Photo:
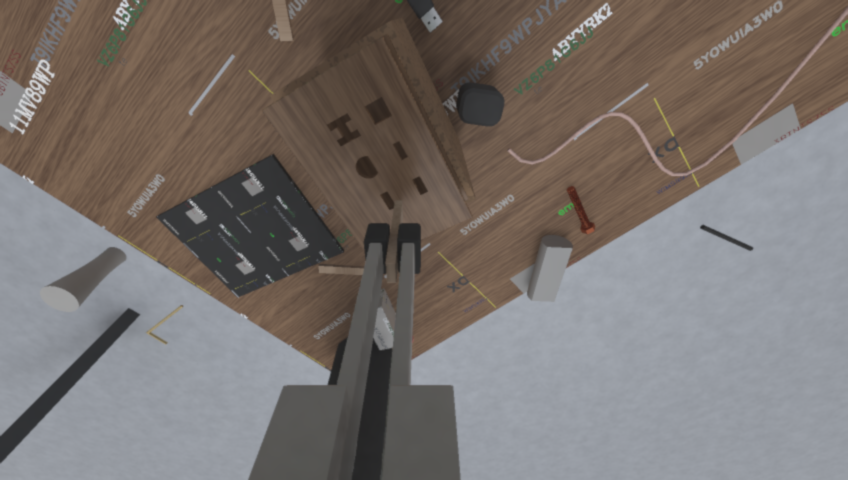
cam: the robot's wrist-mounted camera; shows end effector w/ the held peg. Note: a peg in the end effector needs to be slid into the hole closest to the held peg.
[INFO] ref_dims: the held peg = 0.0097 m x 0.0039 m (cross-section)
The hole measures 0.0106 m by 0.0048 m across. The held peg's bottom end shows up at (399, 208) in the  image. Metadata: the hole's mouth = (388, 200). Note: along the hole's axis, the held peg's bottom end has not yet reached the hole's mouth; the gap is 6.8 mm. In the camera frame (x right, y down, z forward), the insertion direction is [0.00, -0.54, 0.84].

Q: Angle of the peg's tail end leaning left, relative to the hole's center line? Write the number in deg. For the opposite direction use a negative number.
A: 0
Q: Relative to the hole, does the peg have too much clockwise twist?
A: Yes.
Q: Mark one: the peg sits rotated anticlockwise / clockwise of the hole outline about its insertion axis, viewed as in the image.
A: clockwise
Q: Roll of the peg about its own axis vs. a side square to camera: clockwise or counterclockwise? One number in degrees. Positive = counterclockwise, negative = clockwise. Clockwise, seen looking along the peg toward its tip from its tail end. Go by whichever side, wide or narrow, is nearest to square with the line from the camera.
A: +9
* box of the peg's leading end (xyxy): [395, 200, 403, 216]
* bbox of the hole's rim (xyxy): [379, 191, 397, 210]
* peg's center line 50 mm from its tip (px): (392, 263)
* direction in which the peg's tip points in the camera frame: [0.00, -0.54, 0.84]
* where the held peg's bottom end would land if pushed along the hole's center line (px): (399, 202)
